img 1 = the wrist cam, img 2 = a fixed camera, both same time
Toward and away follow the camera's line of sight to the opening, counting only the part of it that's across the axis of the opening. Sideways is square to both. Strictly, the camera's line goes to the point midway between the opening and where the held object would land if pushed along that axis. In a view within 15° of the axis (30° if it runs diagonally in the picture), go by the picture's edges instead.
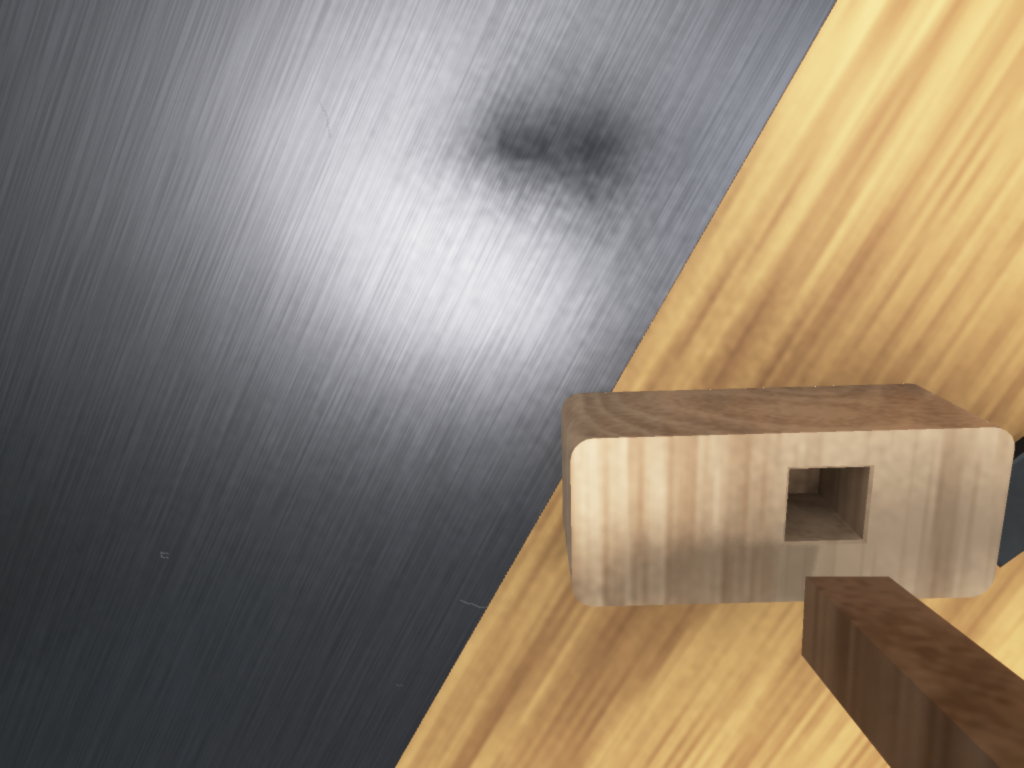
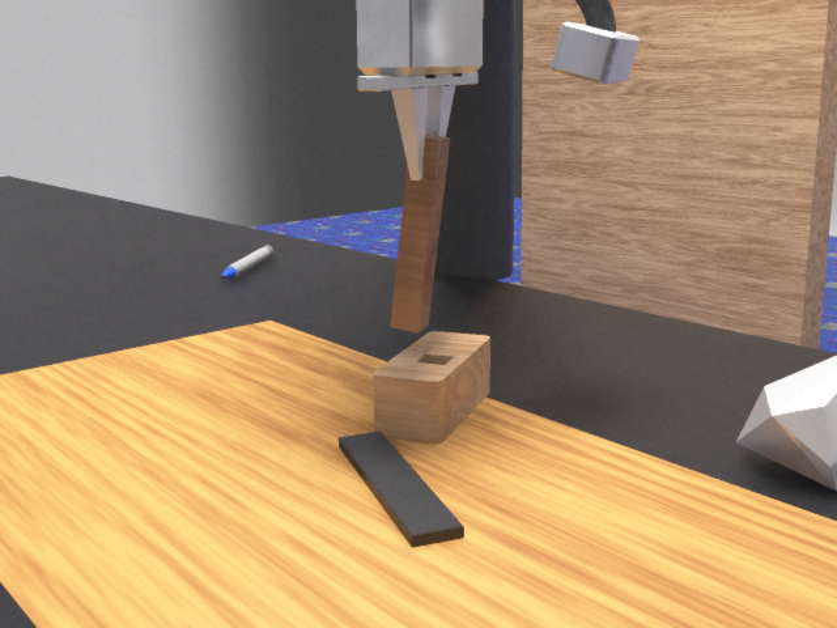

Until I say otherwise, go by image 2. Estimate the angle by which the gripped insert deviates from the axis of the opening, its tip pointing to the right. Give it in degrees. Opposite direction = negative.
-7
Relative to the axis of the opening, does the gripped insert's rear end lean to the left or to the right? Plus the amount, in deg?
right, 7°
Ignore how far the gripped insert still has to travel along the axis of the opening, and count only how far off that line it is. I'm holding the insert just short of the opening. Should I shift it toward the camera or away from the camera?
I should shift it toward the camera.
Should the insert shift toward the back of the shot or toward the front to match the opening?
Toward the front
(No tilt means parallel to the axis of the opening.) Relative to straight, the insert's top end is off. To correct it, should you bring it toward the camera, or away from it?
away
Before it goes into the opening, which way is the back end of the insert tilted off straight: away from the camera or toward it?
The back end is tilted 4° toward the camera.
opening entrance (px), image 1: (827, 505)
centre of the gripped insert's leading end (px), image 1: (844, 615)
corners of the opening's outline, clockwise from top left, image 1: (790, 469), (871, 467), (864, 540), (785, 542)
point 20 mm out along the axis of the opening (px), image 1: (875, 556)
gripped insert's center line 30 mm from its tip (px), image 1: (940, 709)
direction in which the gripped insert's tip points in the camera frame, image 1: [0.00, -0.13, 0.99]
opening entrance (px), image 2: (434, 358)
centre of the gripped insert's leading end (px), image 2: (409, 326)
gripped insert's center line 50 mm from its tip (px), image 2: (420, 229)
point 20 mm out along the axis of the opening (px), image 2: (434, 320)
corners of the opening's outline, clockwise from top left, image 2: (415, 361), (426, 353), (454, 356), (444, 364)
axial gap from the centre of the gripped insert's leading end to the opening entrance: 15.3 mm
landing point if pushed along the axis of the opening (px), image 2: (409, 355)
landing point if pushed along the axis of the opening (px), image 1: (812, 572)
